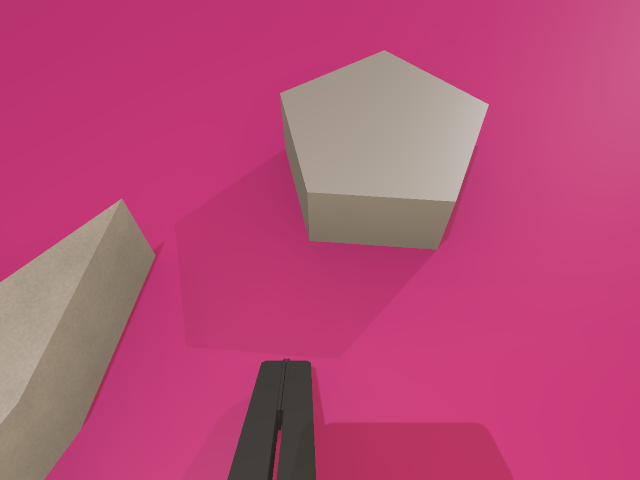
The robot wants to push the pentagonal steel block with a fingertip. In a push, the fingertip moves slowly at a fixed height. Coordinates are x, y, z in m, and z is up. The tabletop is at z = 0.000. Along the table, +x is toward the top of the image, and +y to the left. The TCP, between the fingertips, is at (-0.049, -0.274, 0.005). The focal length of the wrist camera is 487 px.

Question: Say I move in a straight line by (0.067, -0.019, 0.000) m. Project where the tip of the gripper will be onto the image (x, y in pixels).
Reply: (350, 173)

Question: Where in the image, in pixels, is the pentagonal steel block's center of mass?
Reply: (378, 151)

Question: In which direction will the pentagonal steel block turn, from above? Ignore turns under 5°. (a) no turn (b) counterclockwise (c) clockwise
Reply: c
